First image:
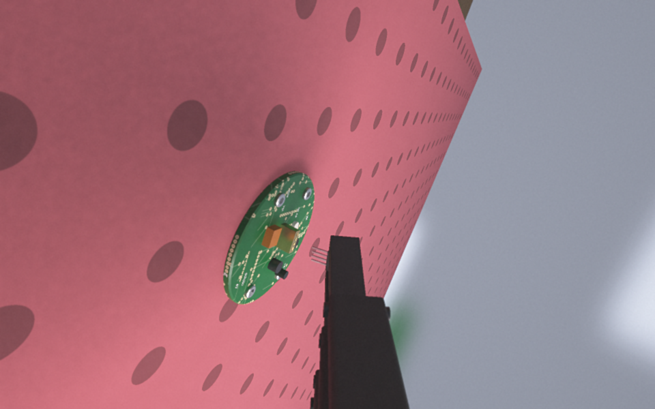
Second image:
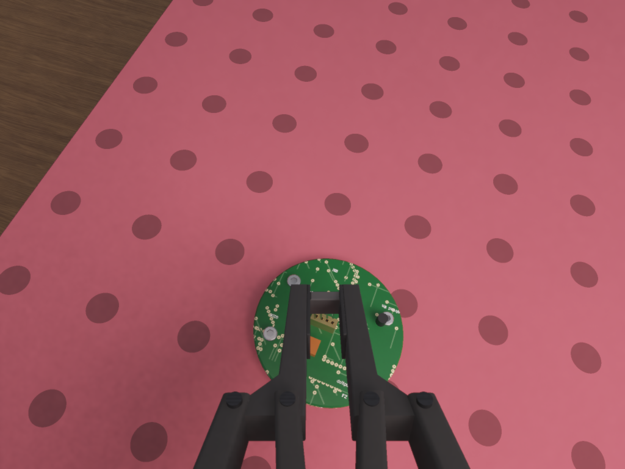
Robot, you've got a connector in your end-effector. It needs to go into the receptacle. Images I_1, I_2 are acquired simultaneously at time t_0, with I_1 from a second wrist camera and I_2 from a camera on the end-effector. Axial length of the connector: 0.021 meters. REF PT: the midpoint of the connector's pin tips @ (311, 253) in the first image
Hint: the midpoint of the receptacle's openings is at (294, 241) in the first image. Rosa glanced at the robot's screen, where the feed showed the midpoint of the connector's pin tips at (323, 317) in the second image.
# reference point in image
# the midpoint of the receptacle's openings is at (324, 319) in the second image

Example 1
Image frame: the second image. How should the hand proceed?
Tilt the connector's back end 6° to the right and 5° toward the viewer, pivoting on its tip. Roll it 21° clockwise, as seen from its back end. Move the connector 3 mm away from the viewer. Then slide it straight in.
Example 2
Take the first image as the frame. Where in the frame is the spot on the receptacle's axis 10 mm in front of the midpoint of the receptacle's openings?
(312, 251)
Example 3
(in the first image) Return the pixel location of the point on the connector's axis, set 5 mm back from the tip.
(321, 256)
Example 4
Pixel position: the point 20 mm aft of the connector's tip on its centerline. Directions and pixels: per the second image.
(325, 296)
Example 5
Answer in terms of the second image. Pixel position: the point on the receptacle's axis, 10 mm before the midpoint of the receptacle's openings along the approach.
(326, 312)
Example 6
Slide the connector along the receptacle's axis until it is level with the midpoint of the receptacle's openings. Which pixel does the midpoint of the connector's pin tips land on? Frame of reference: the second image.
(321, 325)
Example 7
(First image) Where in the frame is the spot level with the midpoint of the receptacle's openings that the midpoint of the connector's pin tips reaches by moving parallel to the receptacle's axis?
(291, 242)
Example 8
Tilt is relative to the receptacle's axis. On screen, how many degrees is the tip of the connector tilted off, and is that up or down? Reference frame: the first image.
8°, down
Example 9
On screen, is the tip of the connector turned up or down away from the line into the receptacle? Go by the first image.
down
